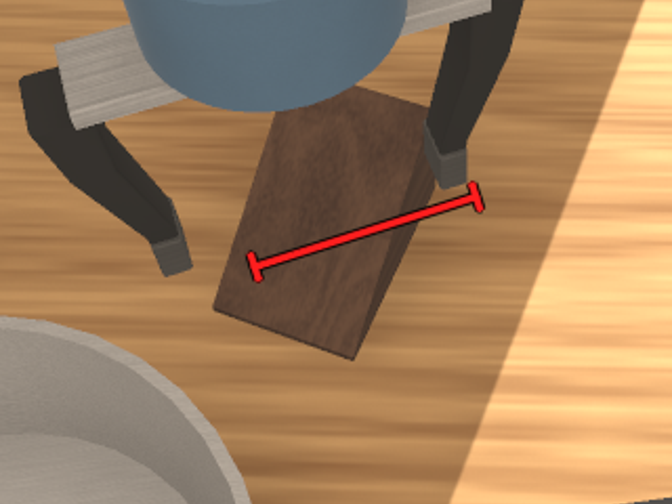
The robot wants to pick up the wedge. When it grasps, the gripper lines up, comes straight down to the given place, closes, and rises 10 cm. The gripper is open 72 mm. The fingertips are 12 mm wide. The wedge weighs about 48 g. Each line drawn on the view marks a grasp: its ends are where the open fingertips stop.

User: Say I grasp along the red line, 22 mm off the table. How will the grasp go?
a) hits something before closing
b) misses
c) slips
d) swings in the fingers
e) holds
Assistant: c
